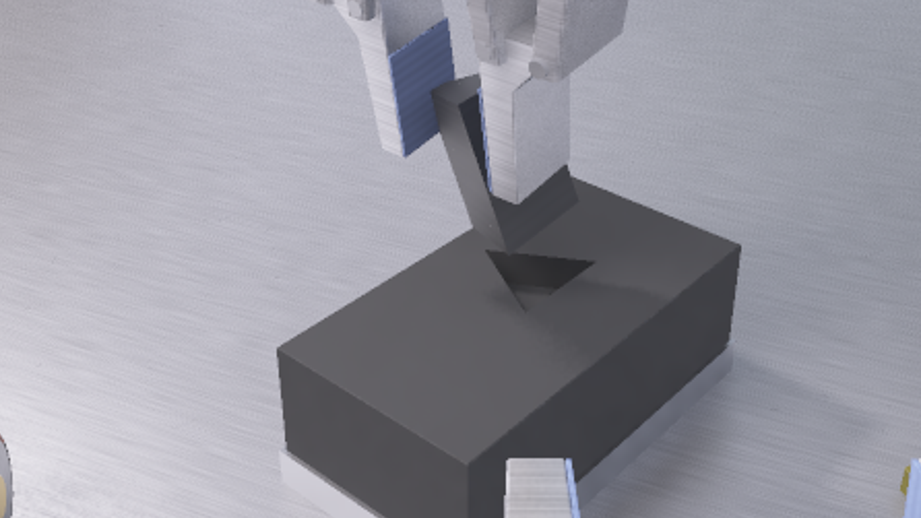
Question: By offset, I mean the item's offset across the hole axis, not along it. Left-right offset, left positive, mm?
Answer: 4.5 mm

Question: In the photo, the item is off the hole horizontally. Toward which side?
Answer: The left side

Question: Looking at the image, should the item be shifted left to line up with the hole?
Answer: No

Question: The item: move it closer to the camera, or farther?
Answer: Farther

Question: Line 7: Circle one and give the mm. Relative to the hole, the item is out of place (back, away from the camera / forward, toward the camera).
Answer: Forward, toward the camera, 2.9 mm

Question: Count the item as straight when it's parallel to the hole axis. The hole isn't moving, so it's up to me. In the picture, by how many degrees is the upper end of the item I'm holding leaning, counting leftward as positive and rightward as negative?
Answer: 19°

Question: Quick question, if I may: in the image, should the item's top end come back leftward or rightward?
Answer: It should come back 19° rightward.

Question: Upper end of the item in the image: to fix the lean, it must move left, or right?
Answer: right

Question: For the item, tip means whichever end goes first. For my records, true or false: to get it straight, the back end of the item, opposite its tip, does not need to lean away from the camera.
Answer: True

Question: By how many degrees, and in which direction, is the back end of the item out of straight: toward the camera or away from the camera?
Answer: 10°, away from the camera
